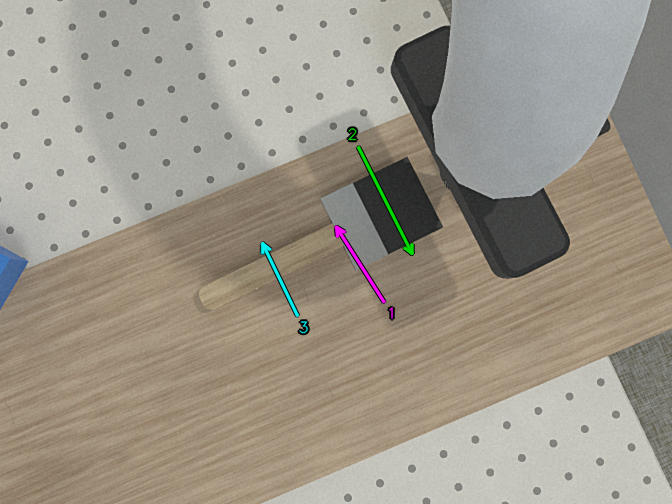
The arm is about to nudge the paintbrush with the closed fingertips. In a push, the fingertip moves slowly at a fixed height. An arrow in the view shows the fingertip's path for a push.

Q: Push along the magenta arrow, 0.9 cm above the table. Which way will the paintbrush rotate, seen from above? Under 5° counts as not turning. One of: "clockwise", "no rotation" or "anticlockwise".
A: no rotation
